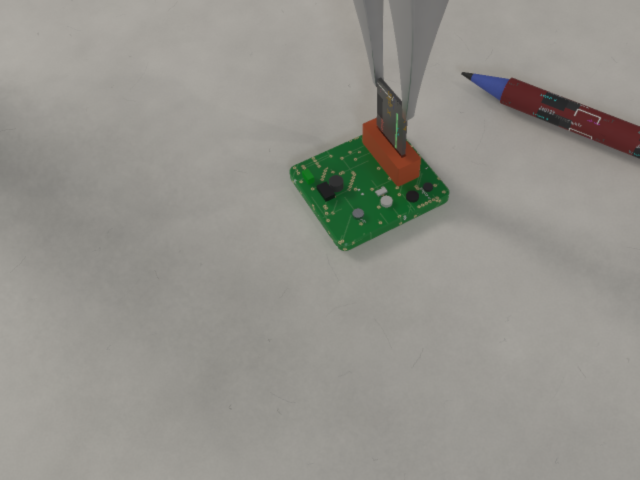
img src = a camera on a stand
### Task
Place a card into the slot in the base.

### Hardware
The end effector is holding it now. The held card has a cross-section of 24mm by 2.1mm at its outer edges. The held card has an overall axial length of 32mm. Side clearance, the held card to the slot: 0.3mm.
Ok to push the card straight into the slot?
Yes. It's lined up and straight, so push it straight in.
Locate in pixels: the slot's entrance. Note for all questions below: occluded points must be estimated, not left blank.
[391, 140]
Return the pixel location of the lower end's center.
[390, 139]
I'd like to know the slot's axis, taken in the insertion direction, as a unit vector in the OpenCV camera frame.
[0.05, 0.57, 0.82]
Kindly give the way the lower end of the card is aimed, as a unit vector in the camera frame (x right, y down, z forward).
[0.05, 0.57, 0.82]
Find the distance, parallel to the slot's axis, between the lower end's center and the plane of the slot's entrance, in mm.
1 mm
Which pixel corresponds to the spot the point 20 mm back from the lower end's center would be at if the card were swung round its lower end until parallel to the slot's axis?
[391, 111]
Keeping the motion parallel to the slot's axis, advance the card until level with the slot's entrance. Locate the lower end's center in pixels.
[390, 140]
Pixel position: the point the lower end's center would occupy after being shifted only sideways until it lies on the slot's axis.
[391, 139]
